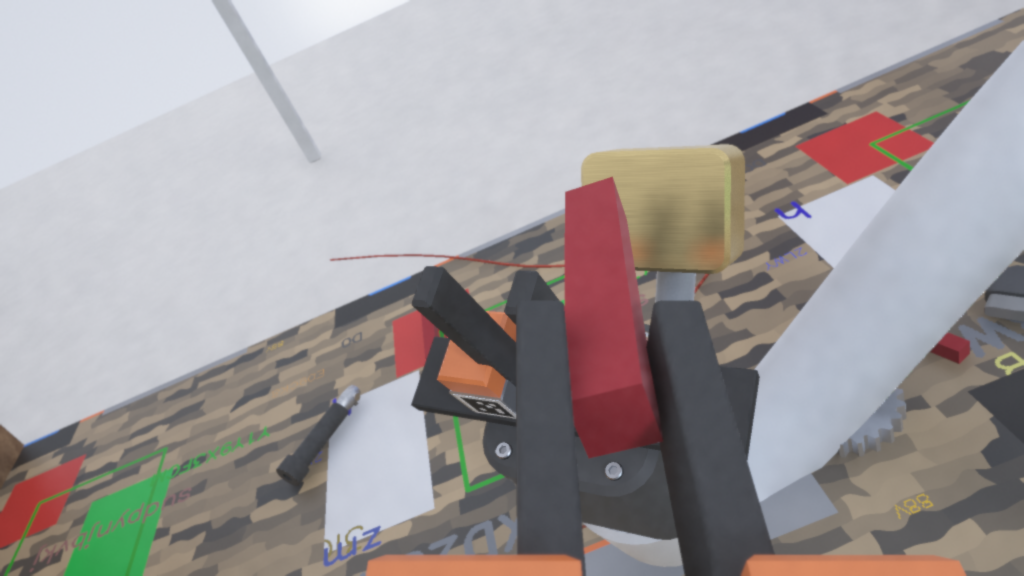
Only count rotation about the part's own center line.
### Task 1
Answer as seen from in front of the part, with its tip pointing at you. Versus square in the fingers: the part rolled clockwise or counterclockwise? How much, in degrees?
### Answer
20.8° clockwise
